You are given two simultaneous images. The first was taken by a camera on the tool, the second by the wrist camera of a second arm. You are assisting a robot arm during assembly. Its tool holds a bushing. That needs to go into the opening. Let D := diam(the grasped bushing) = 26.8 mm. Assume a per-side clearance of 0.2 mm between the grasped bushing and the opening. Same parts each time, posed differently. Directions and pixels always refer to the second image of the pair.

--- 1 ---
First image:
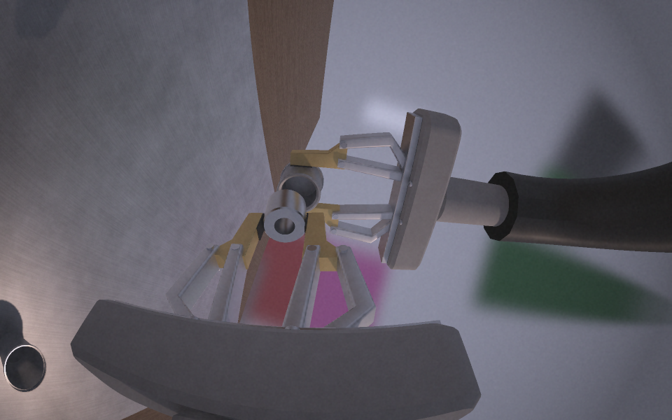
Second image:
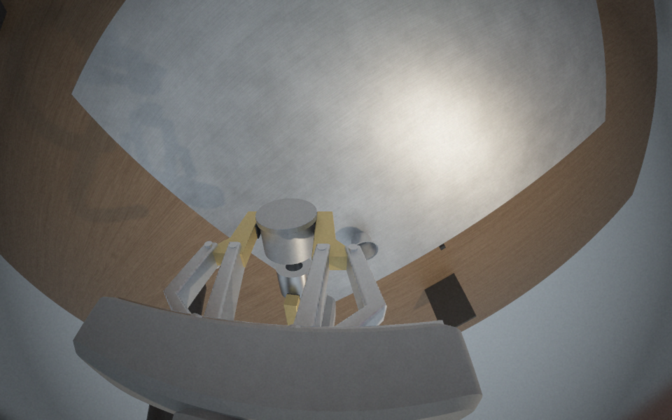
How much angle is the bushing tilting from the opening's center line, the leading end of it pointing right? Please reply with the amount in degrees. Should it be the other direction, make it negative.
-1
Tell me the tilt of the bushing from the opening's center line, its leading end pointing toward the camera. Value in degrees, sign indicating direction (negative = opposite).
-6
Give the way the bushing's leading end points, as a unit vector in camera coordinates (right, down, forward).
[-0.04, -0.92, -0.39]

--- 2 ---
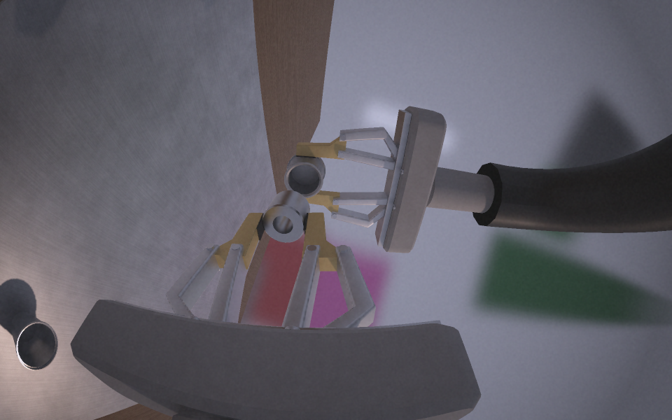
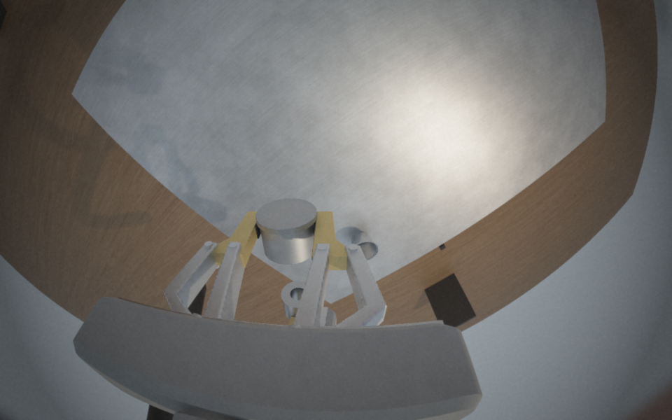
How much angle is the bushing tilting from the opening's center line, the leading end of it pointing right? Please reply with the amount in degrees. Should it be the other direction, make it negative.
1
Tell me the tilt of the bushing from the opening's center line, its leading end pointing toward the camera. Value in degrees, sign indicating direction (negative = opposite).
5
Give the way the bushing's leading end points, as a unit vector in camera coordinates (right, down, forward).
[0.04, -0.83, -0.55]

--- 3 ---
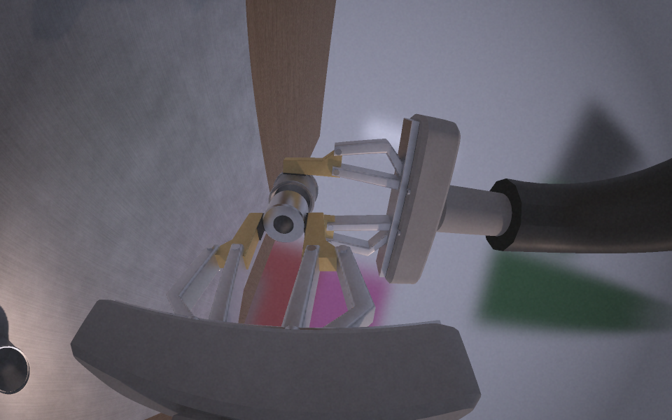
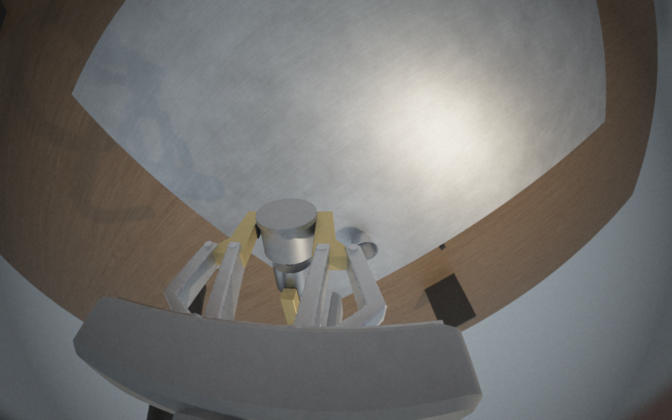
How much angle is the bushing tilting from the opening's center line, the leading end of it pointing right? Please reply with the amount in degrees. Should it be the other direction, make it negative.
0
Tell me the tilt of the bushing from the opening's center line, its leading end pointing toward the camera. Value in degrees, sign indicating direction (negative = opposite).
0
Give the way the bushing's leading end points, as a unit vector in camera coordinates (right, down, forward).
[0.00, -0.87, -0.49]

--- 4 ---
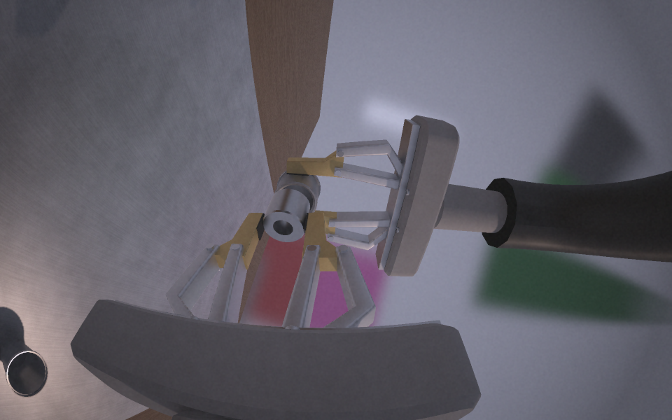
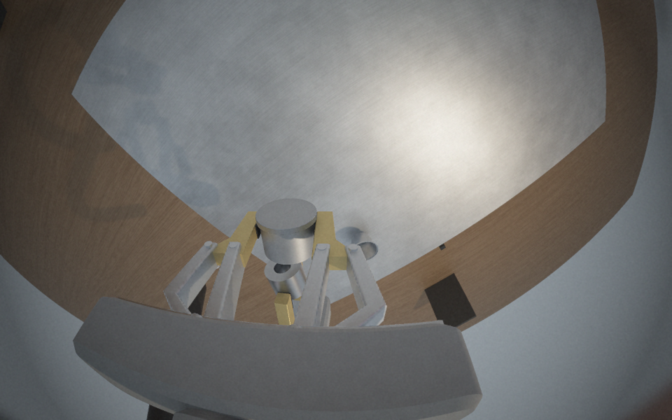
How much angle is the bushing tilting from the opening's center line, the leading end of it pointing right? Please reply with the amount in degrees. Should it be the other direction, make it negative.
-11
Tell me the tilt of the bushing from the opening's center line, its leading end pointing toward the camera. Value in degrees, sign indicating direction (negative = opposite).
1
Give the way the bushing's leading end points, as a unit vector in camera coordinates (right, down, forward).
[-0.17, -0.82, -0.54]

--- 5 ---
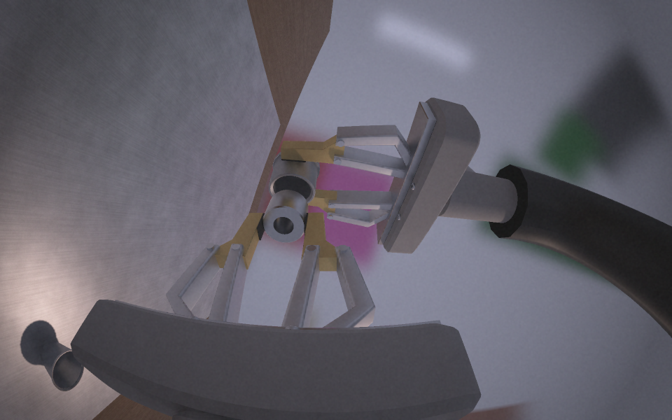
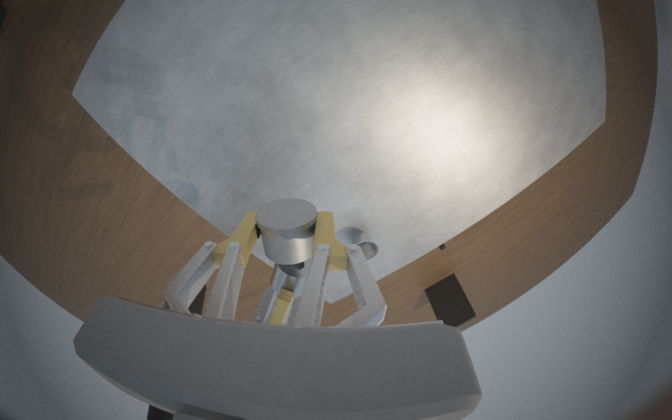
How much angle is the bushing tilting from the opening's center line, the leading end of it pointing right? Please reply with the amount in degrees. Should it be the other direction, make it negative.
20
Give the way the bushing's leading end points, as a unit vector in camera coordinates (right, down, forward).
[0.35, -0.82, -0.45]
